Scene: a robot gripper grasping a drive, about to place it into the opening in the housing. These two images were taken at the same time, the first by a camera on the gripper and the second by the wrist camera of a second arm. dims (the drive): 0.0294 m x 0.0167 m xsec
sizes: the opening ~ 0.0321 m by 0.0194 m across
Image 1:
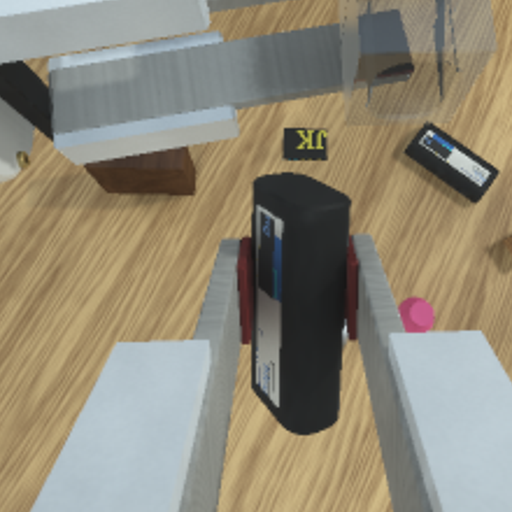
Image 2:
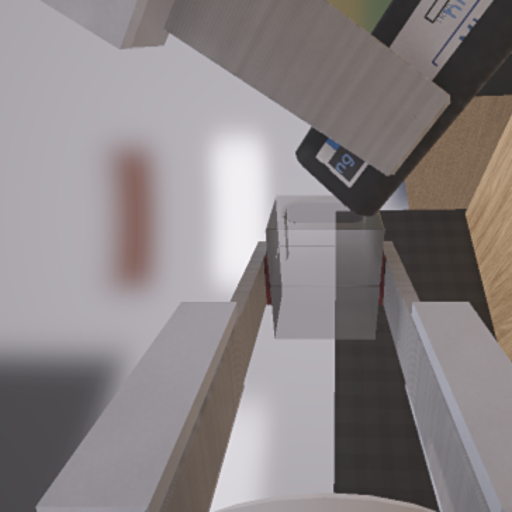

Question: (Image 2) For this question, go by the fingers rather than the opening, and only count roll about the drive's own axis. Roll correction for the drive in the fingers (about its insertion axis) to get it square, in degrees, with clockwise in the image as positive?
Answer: -30°

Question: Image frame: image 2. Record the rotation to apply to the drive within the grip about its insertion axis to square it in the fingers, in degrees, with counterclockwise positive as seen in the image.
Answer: +30°

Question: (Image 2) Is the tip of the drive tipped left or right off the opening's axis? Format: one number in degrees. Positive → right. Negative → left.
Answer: -33

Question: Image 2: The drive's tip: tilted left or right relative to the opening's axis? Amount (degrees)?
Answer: Left, 33 degrees

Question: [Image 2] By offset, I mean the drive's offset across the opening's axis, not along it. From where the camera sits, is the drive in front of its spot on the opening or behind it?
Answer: in front

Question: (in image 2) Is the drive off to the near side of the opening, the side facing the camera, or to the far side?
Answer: near

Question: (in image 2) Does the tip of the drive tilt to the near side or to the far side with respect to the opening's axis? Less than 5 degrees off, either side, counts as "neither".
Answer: neither

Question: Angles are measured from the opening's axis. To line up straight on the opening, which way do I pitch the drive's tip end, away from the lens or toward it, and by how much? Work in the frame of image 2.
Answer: Toward the lens, 3°

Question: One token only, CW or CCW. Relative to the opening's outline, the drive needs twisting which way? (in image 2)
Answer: CCW

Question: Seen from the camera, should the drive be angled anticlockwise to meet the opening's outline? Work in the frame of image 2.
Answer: Yes

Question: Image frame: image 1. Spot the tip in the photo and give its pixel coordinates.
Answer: (299, 187)

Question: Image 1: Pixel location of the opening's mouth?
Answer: (410, 93)

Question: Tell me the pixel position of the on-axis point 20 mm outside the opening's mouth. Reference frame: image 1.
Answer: (417, 169)

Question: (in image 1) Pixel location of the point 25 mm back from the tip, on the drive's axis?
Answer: (296, 279)

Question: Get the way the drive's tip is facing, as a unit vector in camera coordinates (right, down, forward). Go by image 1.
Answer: [0.03, -0.95, -0.30]

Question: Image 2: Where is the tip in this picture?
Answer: (335, 183)

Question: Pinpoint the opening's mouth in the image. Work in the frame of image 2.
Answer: (324, 210)

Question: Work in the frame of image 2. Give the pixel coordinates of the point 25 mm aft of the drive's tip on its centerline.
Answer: (388, 110)

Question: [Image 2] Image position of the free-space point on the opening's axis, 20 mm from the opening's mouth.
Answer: (324, 161)

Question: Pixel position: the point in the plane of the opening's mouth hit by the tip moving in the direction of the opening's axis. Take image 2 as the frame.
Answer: (334, 250)

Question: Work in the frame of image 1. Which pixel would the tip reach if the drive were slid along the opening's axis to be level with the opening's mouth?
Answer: (296, 102)
